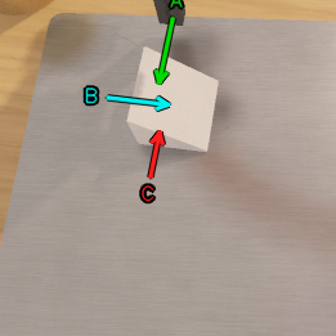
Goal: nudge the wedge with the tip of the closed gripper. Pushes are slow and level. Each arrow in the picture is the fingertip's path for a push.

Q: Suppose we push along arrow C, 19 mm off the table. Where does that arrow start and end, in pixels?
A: From (150, 176) to (159, 132)

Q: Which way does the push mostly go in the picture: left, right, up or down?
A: up

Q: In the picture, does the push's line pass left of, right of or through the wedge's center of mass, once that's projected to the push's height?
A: Through it

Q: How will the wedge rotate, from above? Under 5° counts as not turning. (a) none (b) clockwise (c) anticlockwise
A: a
